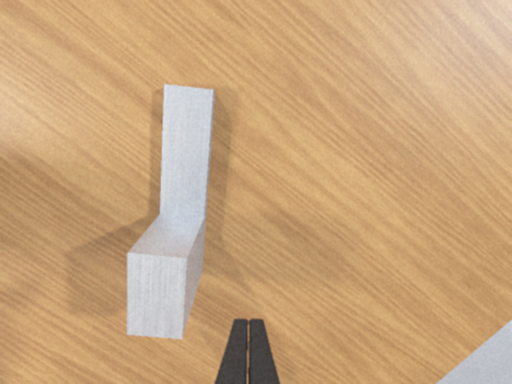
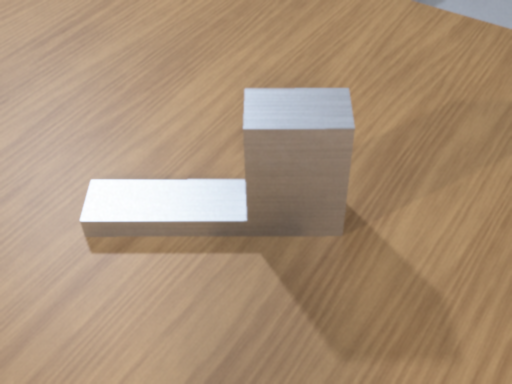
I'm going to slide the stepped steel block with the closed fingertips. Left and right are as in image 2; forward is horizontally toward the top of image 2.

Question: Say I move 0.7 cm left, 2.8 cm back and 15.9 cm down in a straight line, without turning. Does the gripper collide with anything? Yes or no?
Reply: Yes
